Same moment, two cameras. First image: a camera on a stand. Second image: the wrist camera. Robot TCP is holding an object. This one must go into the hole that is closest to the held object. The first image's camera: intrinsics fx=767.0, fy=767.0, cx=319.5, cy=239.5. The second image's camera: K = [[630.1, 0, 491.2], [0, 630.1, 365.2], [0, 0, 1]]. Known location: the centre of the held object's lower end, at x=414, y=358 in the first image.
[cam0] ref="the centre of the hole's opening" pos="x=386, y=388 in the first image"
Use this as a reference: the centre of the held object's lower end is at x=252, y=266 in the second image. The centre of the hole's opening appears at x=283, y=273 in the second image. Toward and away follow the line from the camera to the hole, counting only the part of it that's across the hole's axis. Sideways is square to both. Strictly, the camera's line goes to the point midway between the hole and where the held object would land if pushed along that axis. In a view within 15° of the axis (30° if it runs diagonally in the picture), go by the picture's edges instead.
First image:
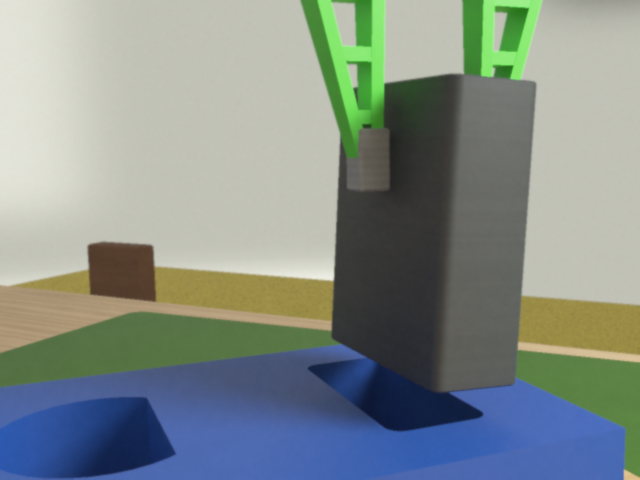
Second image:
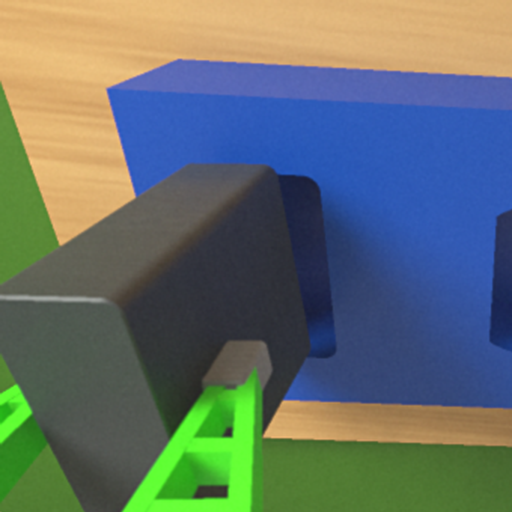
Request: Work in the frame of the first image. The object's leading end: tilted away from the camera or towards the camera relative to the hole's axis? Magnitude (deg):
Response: 2° towards
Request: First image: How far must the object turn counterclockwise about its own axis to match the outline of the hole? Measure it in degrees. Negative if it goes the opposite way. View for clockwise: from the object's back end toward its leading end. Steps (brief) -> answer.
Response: Across its leading end, its midline runs from x=373, y=362 to x=452, y=355
Matched to the hole, that would run from x=372, y=361 to x=454, y=356
So it's rolled about 3° counterclockwise
Answer: -3
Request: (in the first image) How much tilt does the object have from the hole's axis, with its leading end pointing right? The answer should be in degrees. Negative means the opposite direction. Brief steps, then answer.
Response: Leading end at x=414, y=358
50 mm back along its center line: x=425, y=157
If it were straight, that would be at x=413, y=157
The difference has a component of 12.6 px right
At about 4.16 px/mm, that's 12.6 / 4.16 = 3.0 mm
Its back end leans asin(3.0 / 50) = 3° that way, so its leading end points left
Answer: -3
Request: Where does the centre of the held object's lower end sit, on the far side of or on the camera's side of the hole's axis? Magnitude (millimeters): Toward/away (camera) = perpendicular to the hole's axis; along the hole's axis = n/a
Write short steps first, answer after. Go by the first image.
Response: The first image: leading end at x=414, y=358, hole at x=386, y=388
The second image: leading end at x=252, y=266, hole at x=283, y=273
Let g be the gap along the axis, d the offset away from the first image's camera, and s the offset to the right in the first image
s ≈ 7.0 mm
In the first image it looks 7.3 mm out along the axis: 0.95 g + 0.32 d - 0.01 s = 7.3
In the second image it looks 2.4 mm out along the axis: 0.52 g + 0.85 d + 0.09 s = 2.4
Solving: g = 8.9 mm, d = -3.4 mm
Answer: 3.4 mm to the camera's side
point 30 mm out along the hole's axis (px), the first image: x=385, y=273
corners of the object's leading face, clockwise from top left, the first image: x=327, y=337, x=399, y=332, x=520, y=385, x=434, y=394
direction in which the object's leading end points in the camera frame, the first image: [-0.04, 0.99, 0.11]
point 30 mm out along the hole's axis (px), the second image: x=249, y=330
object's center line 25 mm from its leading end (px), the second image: x=211, y=314
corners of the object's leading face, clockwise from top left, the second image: x=180, y=162, x=276, y=163, x=313, y=354, x=233, y=351
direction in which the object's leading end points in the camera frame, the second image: [0.06, -0.56, 0.83]
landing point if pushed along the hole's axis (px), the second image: x=262, y=252
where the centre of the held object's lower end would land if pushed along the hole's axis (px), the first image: x=414, y=393
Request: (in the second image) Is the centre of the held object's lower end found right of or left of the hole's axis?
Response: left
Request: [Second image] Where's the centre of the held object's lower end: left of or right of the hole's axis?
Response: left
